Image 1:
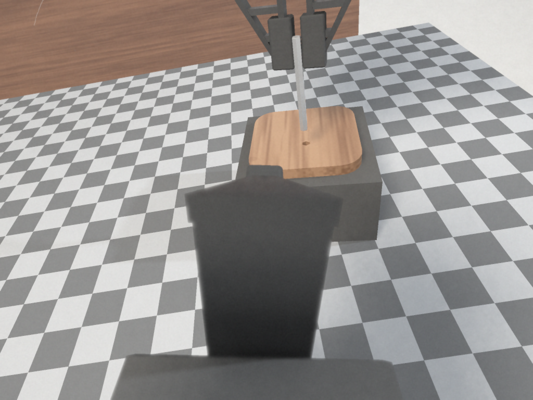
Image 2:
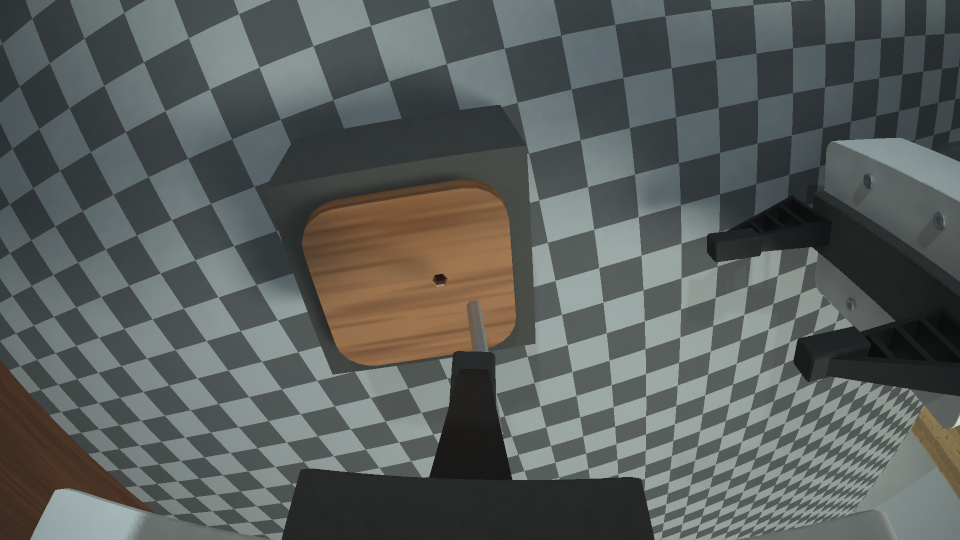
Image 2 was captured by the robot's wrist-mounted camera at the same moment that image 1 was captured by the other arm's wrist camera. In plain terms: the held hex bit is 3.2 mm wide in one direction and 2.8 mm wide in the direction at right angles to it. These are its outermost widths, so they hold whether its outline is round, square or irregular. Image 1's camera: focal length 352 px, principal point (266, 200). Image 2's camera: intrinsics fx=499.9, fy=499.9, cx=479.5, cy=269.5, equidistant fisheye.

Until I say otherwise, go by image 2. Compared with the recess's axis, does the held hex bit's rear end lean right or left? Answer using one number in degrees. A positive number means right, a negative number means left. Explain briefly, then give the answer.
Leading end at (473, 304)
10 mm back along its center line: (477, 334)
If it were straight, that would be at (479, 334)
The difference has a component of 1.4 px left
At about 4.83 px/mm, that's 1.4 / 4.83 = 0.3 mm
Its rear end leans asin(0.3 / 10) = 2° that way, so its leading end points right
Answer: -2
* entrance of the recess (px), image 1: (305, 142)
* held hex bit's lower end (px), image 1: (304, 129)
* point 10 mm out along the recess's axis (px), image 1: (304, 123)
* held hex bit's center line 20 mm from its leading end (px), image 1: (300, 82)
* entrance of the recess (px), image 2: (439, 280)
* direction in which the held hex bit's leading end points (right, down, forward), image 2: [-0.11, -0.56, 0.82]
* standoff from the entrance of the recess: 11.2 mm
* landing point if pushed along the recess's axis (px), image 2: (467, 276)
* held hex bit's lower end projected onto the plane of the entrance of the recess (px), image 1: (305, 151)
